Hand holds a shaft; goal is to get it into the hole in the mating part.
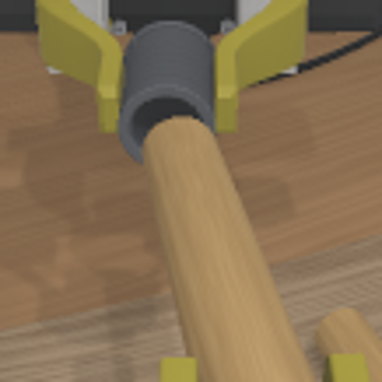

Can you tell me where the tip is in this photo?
(179, 151)
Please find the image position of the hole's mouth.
(166, 129)
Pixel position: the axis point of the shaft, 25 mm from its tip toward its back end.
(196, 204)
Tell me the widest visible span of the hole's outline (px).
72 px
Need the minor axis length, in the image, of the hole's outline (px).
62 px
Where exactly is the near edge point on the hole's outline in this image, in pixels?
(168, 98)
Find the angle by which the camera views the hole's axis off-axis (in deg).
30°
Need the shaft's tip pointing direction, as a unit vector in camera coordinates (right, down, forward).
[-0.16, -0.24, 0.96]
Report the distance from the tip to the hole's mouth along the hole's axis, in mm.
12 mm
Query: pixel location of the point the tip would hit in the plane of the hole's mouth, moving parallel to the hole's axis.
(180, 126)
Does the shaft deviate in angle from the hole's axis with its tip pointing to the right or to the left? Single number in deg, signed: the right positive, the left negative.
-8
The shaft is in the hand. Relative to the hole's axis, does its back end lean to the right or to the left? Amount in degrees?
Right, 8°
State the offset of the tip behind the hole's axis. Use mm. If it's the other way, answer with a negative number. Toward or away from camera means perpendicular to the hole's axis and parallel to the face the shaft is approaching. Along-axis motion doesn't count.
-1
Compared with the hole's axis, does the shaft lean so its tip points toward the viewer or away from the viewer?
Away
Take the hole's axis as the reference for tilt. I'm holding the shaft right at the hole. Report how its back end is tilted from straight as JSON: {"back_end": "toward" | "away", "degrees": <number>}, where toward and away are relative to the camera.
{"back_end": "toward", "degrees": 6}
